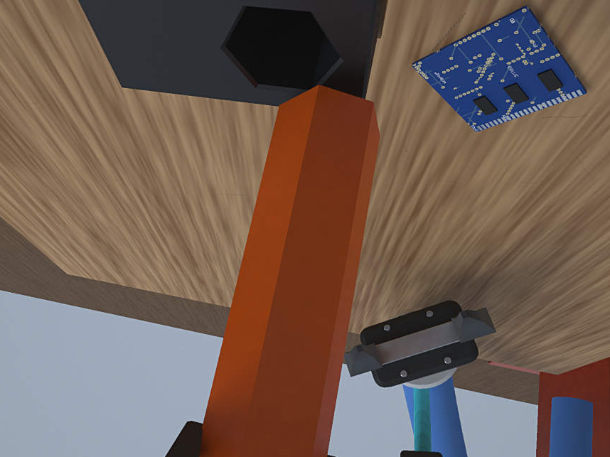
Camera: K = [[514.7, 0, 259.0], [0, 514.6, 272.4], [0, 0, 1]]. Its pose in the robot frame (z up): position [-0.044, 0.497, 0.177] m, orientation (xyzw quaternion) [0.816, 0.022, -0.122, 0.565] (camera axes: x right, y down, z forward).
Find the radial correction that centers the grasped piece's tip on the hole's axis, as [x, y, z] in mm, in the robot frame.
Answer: [-15.5, 18.9, 0.0]

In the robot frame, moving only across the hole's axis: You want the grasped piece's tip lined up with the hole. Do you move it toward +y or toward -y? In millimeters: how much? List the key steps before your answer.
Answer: Move to the right ≈ -18.7 mm, along [0.98, -0.18, 0.00]
Move away from the viewer ≈ -15.8 mm, along [-0.18, -0.98, 0.00]
y: -18.7 × -0.18 + -15.8 × -0.98 = 18.8 mm
So: +y, 18.8 mm

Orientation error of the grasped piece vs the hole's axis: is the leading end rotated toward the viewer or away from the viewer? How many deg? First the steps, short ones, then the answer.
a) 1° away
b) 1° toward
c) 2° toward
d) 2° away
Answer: If it were straight, the grasped piece would be seen about 53° from end-on
It's seen about 55° from end-on
Its rear end leans 55 - 53 = 2° away from the viewer, so its leading end points toward the viewer
So: c

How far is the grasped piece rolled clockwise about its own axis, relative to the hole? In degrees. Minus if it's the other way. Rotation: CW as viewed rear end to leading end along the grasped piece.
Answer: 18

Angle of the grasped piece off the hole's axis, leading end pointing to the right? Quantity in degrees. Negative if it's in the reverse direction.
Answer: -1

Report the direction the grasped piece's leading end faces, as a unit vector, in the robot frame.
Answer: [-0.01, 0.03, -1.00]

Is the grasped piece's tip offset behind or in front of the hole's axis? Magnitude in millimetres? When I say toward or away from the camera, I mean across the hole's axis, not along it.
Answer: Behind, 15.8 mm

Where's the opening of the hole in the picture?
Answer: (280, 54)

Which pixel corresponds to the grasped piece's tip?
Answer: (330, 118)

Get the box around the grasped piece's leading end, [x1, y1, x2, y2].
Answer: [284, 86, 376, 145]

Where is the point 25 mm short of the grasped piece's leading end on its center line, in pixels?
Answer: (316, 190)

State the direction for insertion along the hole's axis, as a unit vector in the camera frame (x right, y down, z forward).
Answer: [0.22, -0.92, 0.33]

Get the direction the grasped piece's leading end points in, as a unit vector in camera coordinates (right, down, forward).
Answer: [0.21, -0.93, 0.30]

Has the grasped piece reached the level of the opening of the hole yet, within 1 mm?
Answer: No

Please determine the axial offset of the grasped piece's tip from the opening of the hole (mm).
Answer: 5.1 mm

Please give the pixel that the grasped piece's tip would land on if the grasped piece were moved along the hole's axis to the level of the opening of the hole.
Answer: (333, 105)

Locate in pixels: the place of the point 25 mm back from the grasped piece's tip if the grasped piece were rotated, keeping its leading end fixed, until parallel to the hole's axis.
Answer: (315, 189)

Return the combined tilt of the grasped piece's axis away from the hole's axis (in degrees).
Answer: 2°
